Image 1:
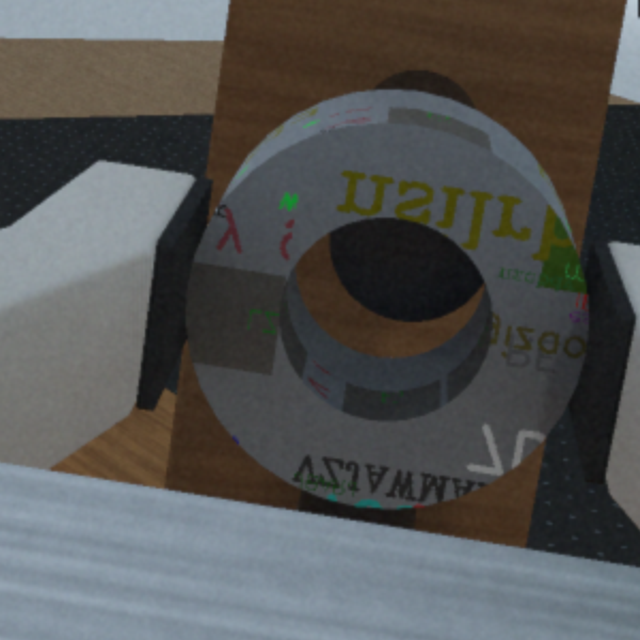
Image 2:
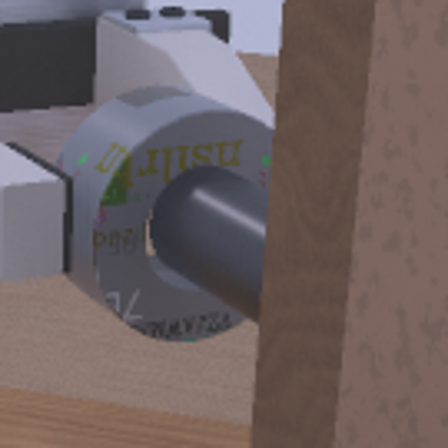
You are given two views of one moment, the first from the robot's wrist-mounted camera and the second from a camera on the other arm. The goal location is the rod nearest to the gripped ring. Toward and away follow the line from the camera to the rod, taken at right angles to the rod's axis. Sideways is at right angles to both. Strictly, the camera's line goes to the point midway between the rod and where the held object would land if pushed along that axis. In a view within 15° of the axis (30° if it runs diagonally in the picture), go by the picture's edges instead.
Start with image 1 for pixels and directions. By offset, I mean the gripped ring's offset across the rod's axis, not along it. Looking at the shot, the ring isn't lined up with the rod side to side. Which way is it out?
Left
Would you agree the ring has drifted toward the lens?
No
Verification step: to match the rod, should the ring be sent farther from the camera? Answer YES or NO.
NO
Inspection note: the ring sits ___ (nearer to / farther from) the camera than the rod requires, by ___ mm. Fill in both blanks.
Farther from, 2.0 mm
